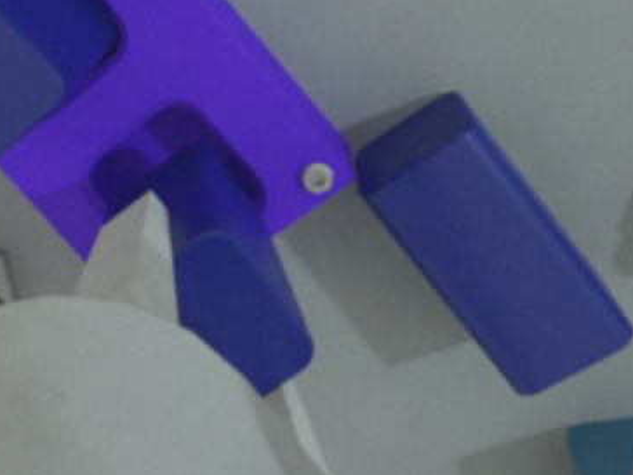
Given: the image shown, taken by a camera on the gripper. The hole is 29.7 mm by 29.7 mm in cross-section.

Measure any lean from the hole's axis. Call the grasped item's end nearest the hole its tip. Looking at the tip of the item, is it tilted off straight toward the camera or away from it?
Away
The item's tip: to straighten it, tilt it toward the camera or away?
Toward, by 9°.
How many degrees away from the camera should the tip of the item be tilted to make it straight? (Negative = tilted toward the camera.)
-9°
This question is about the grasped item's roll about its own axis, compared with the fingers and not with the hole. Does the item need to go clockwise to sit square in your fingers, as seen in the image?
No
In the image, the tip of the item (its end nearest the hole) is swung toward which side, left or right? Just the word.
left
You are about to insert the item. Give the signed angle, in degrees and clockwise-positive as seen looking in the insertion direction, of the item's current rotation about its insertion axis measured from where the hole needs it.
+4°
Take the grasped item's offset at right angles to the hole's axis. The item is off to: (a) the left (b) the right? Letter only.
b
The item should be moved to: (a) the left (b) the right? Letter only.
a
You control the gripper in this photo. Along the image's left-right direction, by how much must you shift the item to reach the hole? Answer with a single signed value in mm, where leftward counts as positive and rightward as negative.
+5.3 mm
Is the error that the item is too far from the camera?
Yes
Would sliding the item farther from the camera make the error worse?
Yes
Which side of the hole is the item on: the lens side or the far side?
the far side
